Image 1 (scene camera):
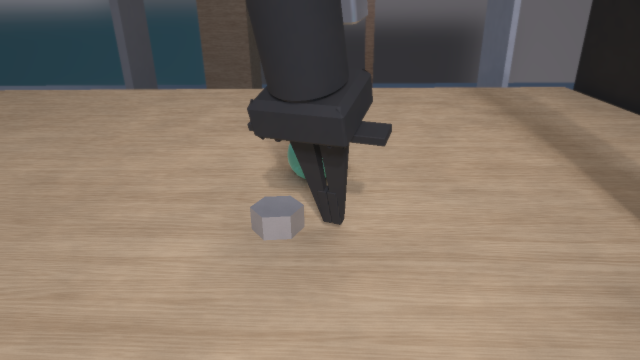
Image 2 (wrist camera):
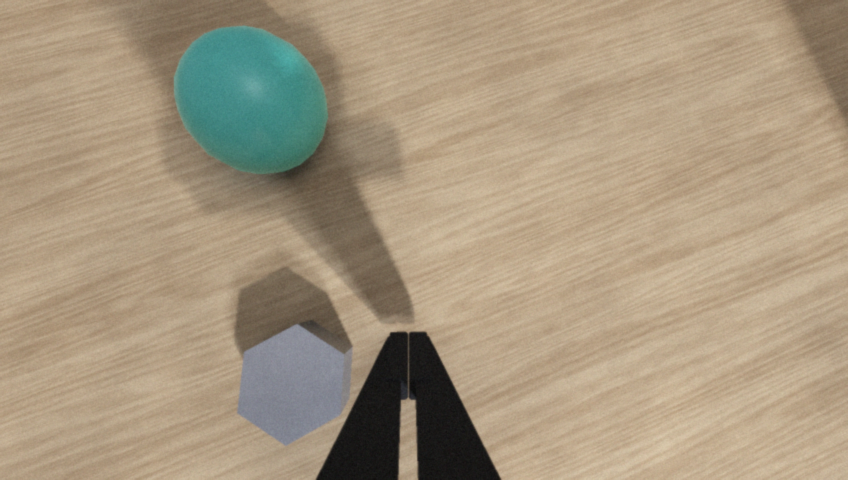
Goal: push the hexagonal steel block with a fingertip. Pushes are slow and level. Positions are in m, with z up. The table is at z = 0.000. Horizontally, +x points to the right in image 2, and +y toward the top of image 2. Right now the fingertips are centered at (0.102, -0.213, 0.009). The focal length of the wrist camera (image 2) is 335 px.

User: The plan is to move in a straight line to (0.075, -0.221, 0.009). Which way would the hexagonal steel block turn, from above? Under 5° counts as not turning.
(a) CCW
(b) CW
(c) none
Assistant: c

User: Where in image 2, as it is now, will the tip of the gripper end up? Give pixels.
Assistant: (338, 362)
